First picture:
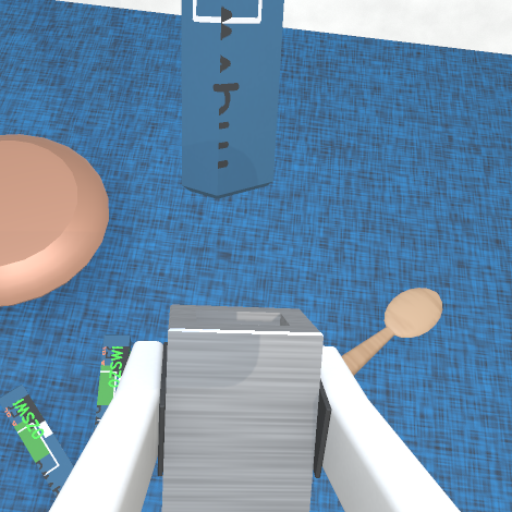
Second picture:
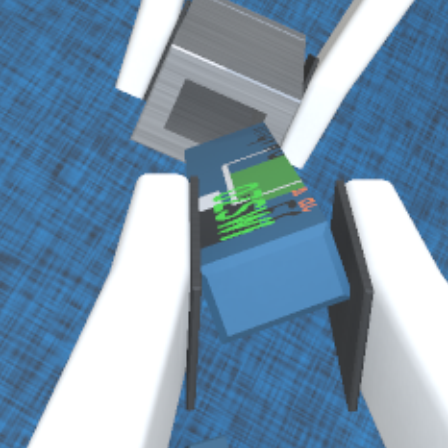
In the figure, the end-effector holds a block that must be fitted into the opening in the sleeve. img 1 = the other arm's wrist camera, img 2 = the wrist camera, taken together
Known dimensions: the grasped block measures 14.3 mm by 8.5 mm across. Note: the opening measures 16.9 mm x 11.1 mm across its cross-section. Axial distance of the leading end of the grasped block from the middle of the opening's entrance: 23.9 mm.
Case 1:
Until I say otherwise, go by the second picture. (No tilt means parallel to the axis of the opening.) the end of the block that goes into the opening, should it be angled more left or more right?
right
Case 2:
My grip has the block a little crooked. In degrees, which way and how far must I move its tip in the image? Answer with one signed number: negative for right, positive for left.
-5°
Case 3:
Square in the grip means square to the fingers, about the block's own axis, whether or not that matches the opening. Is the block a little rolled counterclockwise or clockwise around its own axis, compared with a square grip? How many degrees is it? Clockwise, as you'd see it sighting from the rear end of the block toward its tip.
Counterclockwise, 22°
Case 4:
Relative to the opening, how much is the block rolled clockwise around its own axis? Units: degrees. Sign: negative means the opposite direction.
-43
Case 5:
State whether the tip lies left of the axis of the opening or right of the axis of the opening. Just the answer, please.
Right
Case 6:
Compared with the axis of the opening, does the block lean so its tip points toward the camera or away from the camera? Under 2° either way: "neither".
Away
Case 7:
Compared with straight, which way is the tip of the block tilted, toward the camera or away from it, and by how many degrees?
Away from the camera, 14°
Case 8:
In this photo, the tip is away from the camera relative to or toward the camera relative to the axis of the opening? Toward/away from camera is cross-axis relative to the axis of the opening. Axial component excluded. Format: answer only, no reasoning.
Toward
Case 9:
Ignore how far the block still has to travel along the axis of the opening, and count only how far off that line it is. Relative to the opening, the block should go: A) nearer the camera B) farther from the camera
B
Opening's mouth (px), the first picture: [240, 317]
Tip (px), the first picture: [228, 188]
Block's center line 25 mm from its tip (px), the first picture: [232, 33]
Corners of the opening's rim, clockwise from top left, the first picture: [195, 309], [280, 312], [290, 325], [196, 322]
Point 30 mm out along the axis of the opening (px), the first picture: [249, 155]
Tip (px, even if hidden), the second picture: [232, 158]
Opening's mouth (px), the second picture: [215, 121]
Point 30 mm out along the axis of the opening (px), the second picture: [198, 182]
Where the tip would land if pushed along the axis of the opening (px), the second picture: [241, 111]
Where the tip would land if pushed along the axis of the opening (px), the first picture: [221, 321]
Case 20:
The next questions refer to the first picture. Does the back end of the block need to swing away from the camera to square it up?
Yes
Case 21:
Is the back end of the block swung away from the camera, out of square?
No
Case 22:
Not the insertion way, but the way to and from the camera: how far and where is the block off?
4 mm too close to the camera
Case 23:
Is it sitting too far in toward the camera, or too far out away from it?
Too far in toward the camera
